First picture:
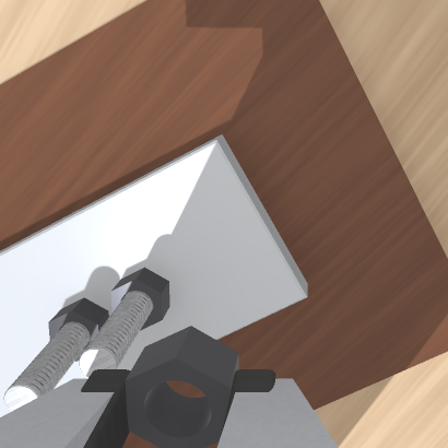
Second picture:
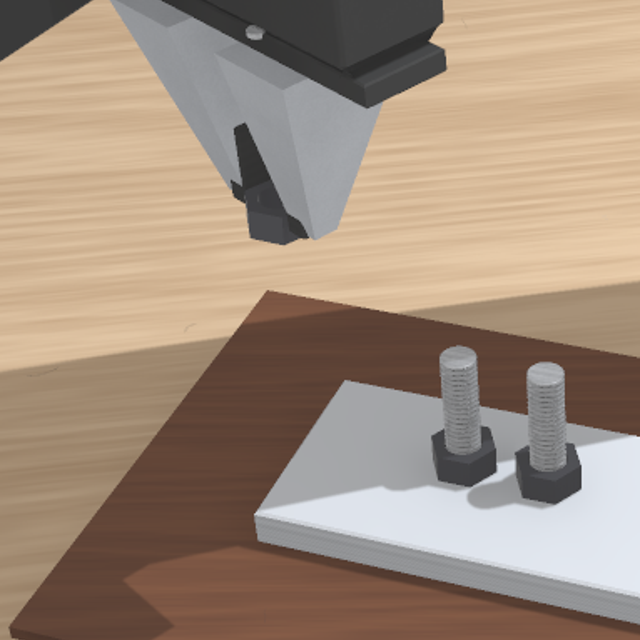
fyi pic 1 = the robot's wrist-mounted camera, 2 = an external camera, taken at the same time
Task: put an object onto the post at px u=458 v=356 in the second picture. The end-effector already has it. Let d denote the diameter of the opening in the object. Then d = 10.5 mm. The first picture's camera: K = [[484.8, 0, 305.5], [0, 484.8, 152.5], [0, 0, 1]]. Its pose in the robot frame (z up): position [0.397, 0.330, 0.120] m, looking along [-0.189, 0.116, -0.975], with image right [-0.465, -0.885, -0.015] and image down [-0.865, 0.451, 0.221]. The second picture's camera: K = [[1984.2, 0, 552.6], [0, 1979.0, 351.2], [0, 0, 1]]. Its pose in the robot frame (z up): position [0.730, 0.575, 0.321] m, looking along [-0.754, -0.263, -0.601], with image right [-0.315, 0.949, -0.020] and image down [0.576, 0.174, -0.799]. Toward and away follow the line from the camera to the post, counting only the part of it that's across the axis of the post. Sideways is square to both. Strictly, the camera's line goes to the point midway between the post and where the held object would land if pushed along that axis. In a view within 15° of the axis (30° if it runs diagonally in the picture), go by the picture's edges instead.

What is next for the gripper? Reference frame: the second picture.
Swing the object's tail end 2° left, pivoting on its leading end. Shift the object 41.8 mm right and 12.6 mm to the near side. Then guide it straight on.
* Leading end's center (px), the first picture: (192, 372)
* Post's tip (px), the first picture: (97, 364)
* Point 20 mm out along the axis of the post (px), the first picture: (57, 424)
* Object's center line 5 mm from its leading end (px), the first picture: (184, 393)
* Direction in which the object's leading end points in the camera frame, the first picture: [0.05, -0.24, 0.97]
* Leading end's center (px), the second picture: (280, 226)
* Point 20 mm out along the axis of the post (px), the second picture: (454, 293)
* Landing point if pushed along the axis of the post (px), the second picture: (295, 342)
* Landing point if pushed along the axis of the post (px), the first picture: (229, 273)
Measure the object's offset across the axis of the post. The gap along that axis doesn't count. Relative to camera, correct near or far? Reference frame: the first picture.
Far
